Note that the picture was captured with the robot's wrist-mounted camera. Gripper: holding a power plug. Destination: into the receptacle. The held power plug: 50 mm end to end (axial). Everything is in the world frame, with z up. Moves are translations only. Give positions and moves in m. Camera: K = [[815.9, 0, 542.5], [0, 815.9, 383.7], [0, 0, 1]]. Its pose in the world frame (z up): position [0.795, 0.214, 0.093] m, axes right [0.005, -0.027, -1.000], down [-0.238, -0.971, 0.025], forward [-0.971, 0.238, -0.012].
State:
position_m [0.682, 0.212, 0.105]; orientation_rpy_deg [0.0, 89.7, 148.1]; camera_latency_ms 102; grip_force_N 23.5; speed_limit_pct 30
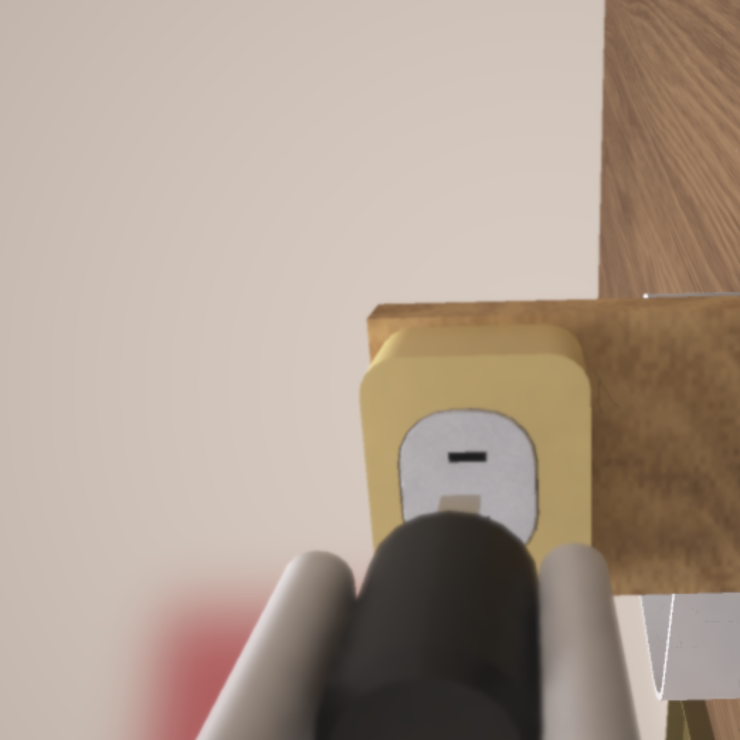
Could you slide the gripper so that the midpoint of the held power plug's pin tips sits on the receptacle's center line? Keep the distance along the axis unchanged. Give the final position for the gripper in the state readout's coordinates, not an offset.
[0.683, 0.213, 0.105]

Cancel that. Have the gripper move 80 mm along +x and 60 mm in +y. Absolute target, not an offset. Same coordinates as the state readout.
[0.762, 0.272, 0.105]
